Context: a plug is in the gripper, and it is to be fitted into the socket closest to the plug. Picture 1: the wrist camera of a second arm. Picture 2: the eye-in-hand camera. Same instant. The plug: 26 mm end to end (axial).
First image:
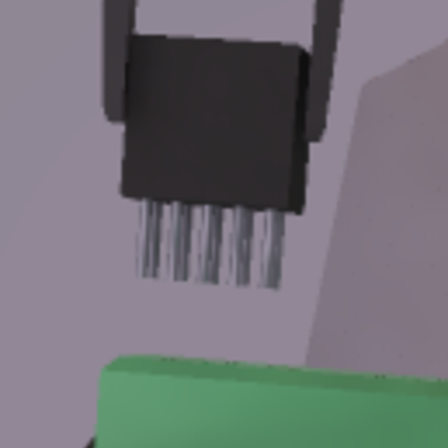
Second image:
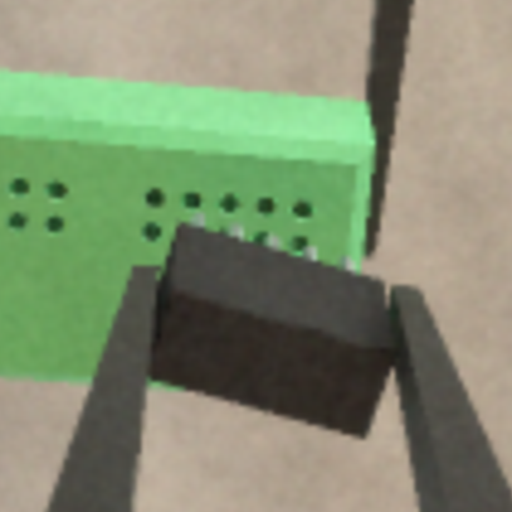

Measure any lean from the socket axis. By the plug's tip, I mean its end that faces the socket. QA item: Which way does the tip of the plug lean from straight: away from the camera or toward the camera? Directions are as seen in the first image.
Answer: The tip leans 2° away from the camera.
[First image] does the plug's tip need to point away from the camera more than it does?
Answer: no
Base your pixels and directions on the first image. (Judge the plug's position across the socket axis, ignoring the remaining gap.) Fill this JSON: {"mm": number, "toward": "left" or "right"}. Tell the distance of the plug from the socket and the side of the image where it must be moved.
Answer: {"mm": 3.6, "toward": "right"}
